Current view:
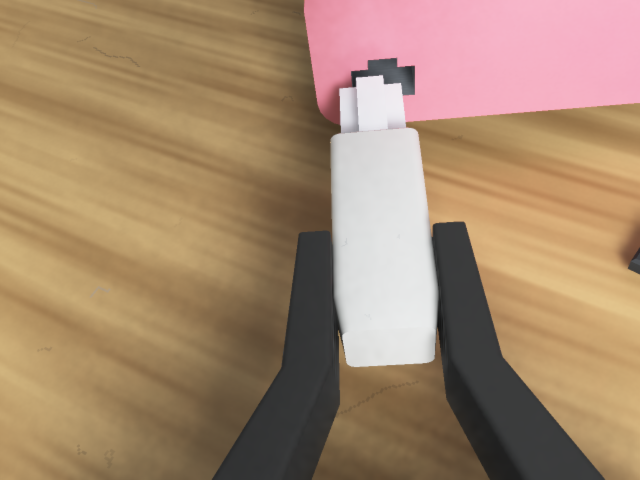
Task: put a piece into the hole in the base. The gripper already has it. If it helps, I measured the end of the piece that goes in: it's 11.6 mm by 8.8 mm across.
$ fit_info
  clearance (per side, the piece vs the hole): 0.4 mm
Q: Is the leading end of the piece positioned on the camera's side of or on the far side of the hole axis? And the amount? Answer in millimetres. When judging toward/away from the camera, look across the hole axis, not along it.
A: 0 mm
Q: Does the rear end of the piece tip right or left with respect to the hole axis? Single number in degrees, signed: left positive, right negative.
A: 0
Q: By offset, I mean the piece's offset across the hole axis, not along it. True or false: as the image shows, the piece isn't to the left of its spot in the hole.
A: False
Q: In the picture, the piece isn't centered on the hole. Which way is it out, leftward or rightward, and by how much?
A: Leftward, 3 mm
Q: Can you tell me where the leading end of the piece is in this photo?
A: [370, 98]
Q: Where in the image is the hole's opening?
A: [383, 83]
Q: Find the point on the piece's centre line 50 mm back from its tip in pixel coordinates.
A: [387, 322]
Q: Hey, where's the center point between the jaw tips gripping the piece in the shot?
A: [382, 253]
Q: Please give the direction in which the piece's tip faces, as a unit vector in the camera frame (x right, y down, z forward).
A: [0.00, -0.79, 0.61]
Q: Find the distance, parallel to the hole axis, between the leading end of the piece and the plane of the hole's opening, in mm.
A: 5 mm
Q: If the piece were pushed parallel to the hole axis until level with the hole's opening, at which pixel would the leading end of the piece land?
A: [369, 83]
